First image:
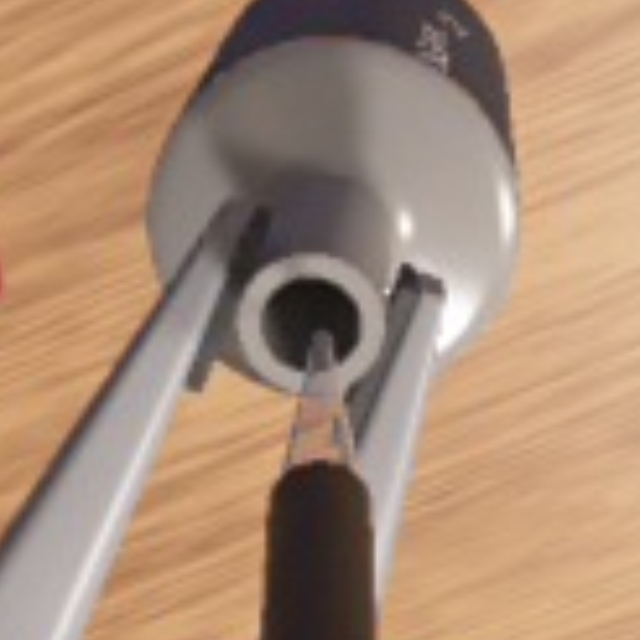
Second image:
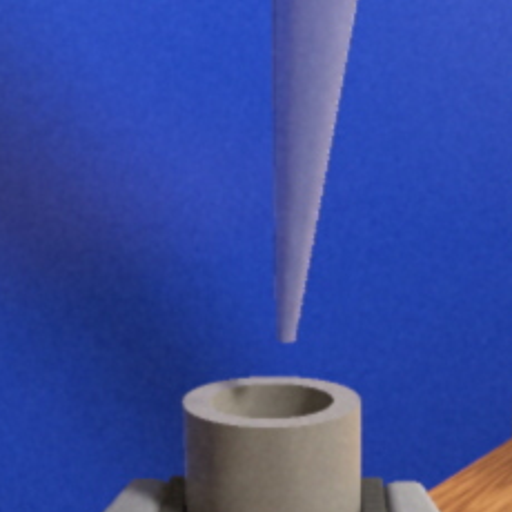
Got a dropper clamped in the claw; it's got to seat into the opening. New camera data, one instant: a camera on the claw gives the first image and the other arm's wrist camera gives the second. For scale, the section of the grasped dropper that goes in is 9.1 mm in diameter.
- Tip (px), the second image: (285, 339)
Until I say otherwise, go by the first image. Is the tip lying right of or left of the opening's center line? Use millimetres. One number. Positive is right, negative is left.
1.5
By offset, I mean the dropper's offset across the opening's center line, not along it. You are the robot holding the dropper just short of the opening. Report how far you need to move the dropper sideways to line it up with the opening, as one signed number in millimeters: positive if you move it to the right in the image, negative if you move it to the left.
-1.5 mm
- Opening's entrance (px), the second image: (271, 400)
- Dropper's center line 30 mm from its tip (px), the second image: (311, 37)
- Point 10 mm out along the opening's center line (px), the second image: (270, 303)
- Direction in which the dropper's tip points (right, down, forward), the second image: [-0.09, 1.00, 0.01]
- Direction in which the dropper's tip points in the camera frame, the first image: [0.00, -0.38, 0.93]
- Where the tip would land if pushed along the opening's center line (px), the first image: (324, 322)
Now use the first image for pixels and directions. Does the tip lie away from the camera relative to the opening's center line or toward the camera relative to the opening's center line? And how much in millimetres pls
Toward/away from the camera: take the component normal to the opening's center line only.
Toward, 0.6 mm
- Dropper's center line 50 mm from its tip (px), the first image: (319, 553)
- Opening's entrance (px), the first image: (311, 324)
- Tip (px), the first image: (321, 338)
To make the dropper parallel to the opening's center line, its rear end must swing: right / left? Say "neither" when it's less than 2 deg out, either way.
Left
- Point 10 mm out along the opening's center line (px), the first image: (305, 350)
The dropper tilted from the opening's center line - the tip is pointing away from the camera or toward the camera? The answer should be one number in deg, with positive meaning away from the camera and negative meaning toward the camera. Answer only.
-6
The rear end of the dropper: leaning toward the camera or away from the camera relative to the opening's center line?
Away
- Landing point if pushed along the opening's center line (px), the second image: (286, 397)
